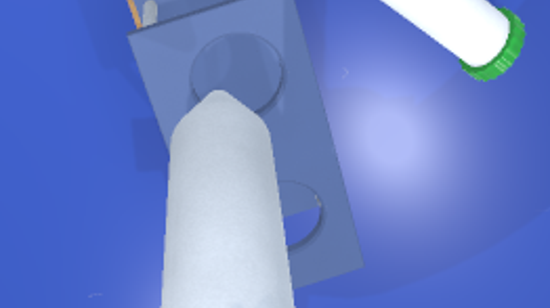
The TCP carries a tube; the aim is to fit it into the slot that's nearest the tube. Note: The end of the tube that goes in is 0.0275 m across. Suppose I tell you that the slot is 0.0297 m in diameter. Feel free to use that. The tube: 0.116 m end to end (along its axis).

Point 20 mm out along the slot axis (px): (245, 102)
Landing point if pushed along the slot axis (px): (214, 81)
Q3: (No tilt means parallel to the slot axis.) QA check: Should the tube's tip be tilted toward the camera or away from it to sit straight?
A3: The tip should be tilted 8° away from the camera.
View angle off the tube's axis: 31°
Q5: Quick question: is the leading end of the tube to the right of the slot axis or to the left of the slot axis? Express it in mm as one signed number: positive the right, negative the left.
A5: -7.5
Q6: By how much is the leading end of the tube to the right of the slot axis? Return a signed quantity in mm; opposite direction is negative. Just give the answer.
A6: -7.5
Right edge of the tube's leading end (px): (229, 97)
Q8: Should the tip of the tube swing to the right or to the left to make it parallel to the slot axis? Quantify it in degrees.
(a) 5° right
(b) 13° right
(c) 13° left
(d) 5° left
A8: d
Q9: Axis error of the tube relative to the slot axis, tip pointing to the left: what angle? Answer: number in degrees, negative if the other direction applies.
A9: -5
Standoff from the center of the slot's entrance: 15.4 mm
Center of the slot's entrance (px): (238, 79)
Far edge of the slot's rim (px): (248, 119)
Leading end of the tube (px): (218, 99)
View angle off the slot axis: 21°
